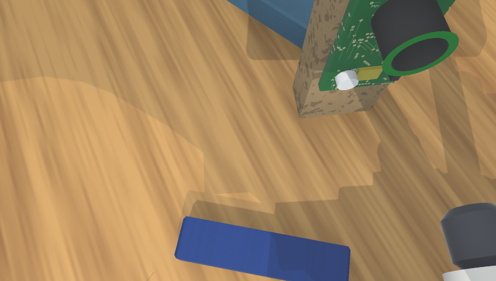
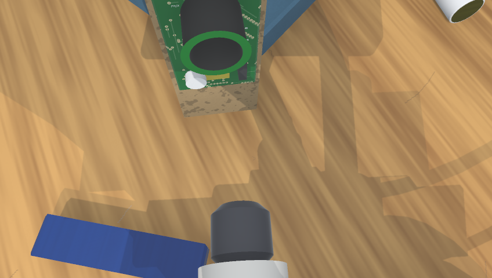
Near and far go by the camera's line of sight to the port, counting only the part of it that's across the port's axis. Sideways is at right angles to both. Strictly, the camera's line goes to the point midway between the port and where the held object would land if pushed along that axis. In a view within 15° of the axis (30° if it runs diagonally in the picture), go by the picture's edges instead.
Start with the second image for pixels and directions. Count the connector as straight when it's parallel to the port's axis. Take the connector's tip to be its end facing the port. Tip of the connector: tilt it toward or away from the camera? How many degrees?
Toward, 5°
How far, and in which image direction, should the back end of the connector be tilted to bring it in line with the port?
5° to the right
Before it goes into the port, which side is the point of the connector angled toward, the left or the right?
It's angled toward the right.
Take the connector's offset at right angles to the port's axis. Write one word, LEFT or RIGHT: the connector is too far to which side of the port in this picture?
RIGHT
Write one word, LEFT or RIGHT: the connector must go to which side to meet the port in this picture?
LEFT
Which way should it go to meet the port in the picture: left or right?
Left
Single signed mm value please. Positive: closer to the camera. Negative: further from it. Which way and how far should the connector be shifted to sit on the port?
4.8
